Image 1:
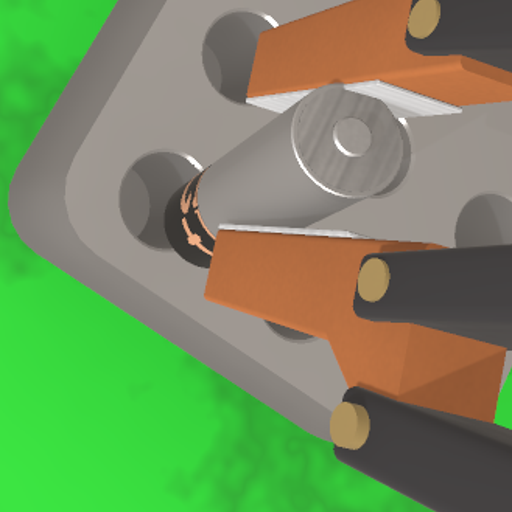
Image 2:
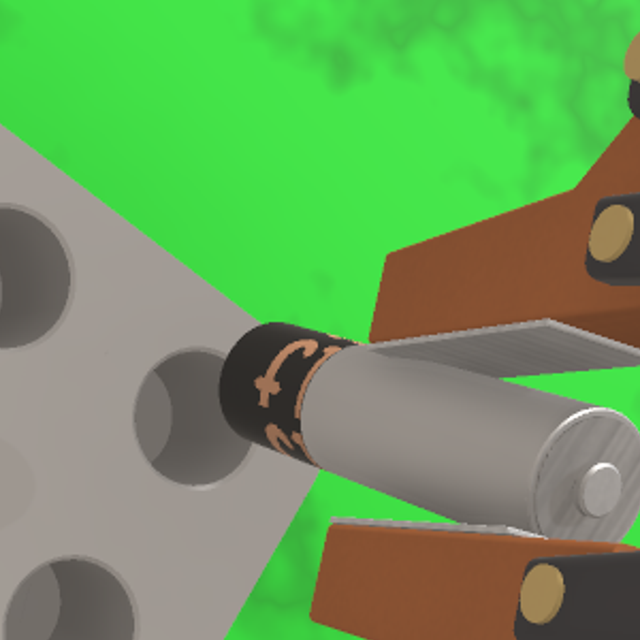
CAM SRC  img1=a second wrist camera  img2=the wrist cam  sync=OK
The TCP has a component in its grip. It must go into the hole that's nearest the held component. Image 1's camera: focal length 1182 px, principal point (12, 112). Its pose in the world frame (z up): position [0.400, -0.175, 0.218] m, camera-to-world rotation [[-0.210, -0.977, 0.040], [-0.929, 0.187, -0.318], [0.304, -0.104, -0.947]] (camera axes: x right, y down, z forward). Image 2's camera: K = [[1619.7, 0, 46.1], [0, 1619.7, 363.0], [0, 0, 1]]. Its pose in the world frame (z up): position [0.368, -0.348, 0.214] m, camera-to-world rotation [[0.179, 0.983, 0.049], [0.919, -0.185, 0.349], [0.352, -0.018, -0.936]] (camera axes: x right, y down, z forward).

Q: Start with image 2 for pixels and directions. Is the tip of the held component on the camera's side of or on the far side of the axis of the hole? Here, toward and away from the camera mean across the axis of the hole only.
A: Far side
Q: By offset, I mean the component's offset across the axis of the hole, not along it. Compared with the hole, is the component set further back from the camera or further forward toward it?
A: Further back
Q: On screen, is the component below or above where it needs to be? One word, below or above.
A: above
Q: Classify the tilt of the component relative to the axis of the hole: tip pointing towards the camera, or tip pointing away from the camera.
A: Towards
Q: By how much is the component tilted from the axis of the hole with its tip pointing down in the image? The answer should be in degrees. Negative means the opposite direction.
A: -11.0
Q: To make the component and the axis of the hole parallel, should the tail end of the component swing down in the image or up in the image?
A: Up
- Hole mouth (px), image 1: (166, 200)
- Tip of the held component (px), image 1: (206, 224)
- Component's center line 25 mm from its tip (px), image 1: (267, 187)
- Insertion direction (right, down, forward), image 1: [-0.30, 0.10, 0.95]
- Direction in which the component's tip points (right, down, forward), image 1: [-0.19, 0.29, 0.94]
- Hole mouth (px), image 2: (198, 418)
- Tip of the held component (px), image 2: (269, 382)
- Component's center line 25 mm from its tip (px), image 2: (409, 428)
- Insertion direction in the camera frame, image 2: [-0.35, 0.02, 0.94]
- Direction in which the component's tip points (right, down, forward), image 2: [-0.45, -0.18, 0.88]
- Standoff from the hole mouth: 16 mm
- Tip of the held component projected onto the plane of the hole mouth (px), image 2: (205, 383)
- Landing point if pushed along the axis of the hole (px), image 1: (162, 225)
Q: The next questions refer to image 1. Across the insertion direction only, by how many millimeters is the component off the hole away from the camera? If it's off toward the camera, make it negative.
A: -1 mm
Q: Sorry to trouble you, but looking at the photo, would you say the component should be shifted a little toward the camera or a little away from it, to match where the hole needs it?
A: away
